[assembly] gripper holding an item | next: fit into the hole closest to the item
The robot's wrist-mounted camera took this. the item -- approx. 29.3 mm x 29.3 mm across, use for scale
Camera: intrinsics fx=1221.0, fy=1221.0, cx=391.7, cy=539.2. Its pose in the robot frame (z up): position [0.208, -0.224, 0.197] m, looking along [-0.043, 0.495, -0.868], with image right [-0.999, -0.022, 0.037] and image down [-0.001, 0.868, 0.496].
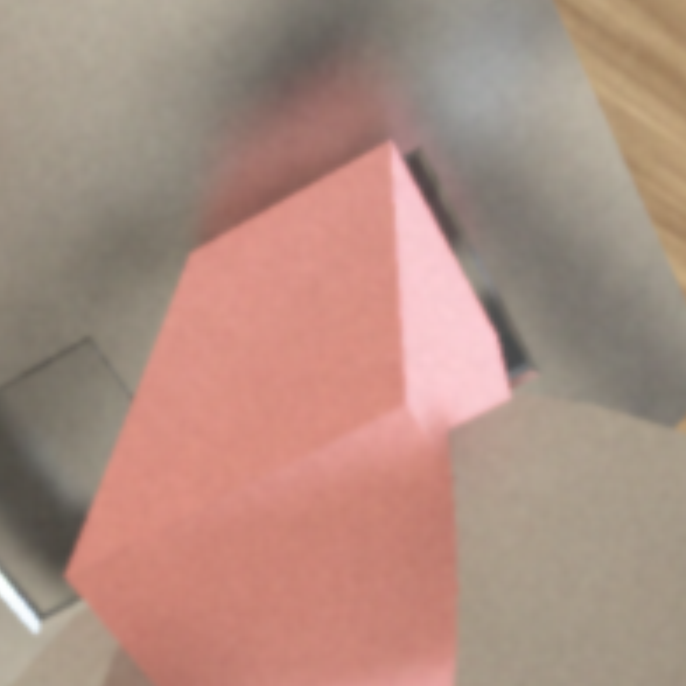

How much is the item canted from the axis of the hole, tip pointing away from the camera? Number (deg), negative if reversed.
-2
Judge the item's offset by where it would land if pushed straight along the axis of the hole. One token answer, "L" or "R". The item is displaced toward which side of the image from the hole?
L
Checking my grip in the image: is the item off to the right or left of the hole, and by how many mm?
Left, 3 mm
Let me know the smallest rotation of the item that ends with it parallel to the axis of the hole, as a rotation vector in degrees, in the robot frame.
[2, -1, 0]
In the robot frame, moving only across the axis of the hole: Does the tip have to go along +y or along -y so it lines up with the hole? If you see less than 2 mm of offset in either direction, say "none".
+y
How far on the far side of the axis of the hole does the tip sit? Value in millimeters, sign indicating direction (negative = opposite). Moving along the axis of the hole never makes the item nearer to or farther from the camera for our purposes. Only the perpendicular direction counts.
-5
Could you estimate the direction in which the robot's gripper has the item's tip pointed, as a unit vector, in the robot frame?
[-0.02, -0.03, -1.00]
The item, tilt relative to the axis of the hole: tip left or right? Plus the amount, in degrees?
1° right
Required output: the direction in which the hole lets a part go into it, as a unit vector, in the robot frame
[0.00, 0.00, -1.00]
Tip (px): (346, 295)
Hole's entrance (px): (367, 328)
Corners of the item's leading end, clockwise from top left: (190, 253), (390, 140), (496, 336), (307, 432)
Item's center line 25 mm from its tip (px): (343, 372)
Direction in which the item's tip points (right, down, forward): [-0.02, -0.52, 0.85]
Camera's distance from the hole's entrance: 16.6 cm
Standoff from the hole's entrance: 1 mm
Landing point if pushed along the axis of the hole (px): (346, 293)
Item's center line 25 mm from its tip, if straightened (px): (347, 366)
